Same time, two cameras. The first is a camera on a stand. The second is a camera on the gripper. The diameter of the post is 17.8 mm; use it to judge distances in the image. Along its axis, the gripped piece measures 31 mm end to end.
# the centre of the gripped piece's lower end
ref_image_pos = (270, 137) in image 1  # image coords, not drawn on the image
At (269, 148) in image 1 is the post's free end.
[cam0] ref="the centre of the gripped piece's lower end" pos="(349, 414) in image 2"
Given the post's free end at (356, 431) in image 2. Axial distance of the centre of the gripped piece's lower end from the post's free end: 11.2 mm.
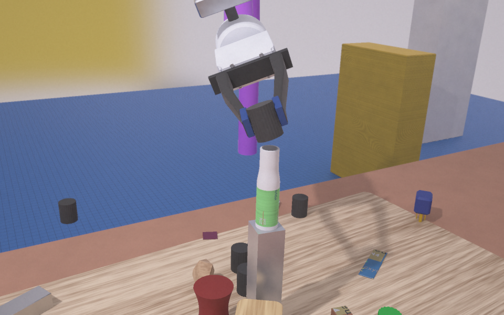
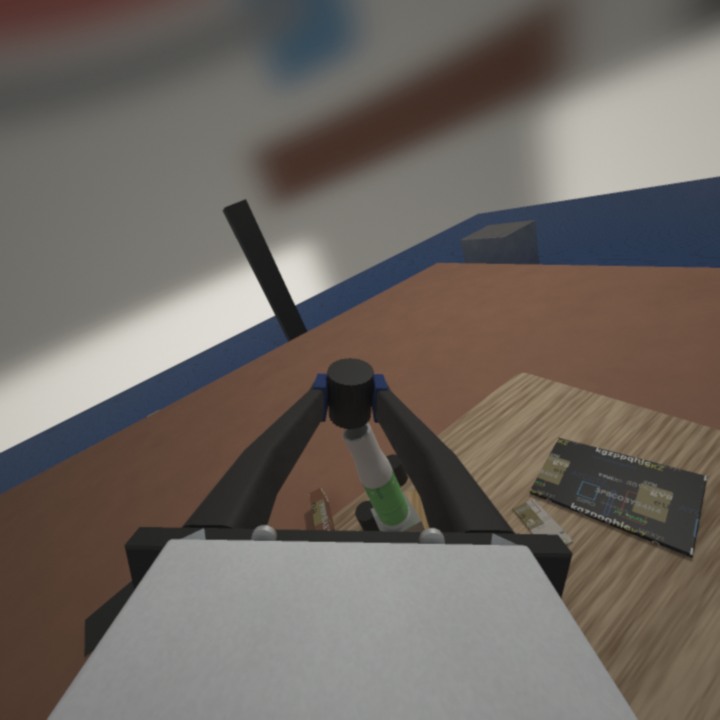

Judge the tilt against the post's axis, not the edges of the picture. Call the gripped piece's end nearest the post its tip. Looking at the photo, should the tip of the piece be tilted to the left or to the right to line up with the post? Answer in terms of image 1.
To the left.
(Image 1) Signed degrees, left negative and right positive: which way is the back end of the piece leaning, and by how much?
-21°
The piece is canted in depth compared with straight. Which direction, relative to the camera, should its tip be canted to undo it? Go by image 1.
Away from the camera
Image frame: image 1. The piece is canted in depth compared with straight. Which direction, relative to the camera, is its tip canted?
Toward the camera
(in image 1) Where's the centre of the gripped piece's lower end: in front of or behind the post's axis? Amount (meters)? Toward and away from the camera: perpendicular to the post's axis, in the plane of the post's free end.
0.0027 m in front
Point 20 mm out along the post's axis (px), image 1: (270, 127)
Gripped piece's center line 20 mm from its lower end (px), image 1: (263, 116)
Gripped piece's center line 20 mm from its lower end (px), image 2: (350, 387)
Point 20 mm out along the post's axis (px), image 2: (344, 405)
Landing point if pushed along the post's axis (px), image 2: (356, 428)
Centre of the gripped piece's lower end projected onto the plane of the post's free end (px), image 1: (270, 149)
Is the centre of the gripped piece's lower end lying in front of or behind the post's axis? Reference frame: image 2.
Behind
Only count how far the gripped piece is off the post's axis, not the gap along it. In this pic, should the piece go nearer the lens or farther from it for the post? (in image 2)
Nearer
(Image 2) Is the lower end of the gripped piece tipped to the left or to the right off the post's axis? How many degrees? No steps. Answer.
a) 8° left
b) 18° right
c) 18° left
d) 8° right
c
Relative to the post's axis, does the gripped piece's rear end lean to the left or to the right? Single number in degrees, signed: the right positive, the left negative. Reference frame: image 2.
+18
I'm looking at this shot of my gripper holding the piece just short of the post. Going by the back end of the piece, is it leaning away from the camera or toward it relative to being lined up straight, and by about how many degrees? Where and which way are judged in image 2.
Toward the camera, 12°
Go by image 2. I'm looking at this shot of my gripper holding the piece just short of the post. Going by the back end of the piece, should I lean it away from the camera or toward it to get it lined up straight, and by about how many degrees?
Away from the camera, 12°
